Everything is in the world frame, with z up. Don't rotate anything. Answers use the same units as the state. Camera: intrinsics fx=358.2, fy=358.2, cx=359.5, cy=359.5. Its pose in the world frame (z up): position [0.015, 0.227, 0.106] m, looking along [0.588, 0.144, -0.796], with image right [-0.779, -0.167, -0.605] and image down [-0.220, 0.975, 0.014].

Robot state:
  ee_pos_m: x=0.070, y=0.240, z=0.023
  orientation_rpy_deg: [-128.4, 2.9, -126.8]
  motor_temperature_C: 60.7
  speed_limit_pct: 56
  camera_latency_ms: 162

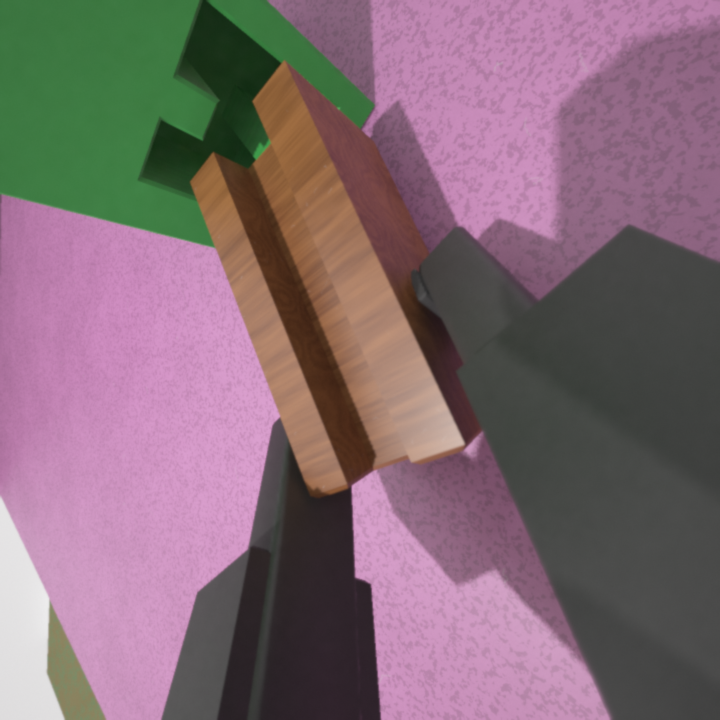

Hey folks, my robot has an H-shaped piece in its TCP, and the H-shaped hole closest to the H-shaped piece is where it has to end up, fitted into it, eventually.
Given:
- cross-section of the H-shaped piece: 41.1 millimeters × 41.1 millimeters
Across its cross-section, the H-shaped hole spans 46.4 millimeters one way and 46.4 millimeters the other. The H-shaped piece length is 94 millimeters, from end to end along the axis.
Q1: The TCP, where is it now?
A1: x=0.070, y=0.240, z=0.023
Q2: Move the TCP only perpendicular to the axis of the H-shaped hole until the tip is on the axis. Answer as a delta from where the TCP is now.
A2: x=0.003, y=0.004, z=0.005
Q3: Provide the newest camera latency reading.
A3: 162 ms
